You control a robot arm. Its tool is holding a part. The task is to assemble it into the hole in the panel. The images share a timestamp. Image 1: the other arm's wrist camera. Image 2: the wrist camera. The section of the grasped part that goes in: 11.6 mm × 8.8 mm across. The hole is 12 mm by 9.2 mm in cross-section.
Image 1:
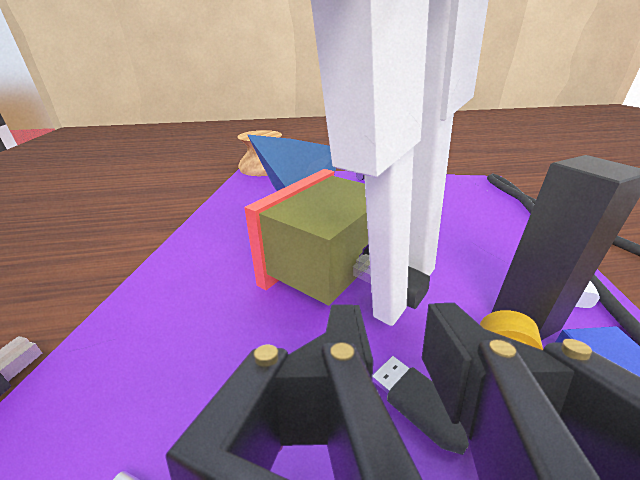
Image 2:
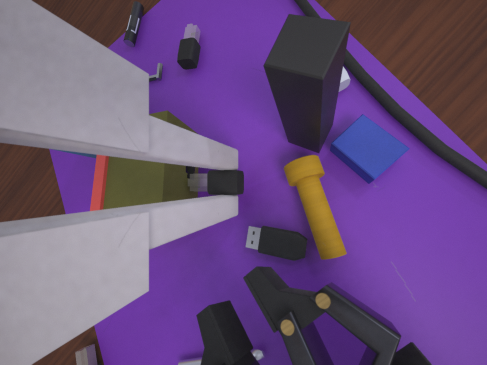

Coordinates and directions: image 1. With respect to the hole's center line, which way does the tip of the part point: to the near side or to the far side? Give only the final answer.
far side
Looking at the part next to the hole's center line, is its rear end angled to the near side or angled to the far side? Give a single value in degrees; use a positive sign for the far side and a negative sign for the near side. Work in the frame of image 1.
-4.4
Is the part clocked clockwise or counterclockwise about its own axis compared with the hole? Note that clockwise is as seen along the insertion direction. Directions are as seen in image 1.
counterclockwise
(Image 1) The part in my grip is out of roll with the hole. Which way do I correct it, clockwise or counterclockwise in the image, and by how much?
Clockwise, by 10.3°.
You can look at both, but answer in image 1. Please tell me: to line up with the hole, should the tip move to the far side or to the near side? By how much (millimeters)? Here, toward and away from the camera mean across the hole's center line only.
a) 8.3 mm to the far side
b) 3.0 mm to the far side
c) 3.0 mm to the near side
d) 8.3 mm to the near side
a
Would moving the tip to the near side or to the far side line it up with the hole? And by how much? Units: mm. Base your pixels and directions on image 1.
8.3 mm to the far side
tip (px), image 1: (359, 264)
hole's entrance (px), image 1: (365, 256)
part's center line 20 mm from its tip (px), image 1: (392, 279)
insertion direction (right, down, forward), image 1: [-0.80, -0.31, 0.51]
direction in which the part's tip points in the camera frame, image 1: [-0.75, -0.32, 0.57]
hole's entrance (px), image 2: (191, 169)
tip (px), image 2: (192, 182)
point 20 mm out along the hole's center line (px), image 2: (217, 166)
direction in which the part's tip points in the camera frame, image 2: [-0.94, 0.00, 0.34]
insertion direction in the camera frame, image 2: [-0.95, 0.07, 0.30]
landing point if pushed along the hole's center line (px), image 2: (189, 182)
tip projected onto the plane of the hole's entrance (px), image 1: (356, 263)
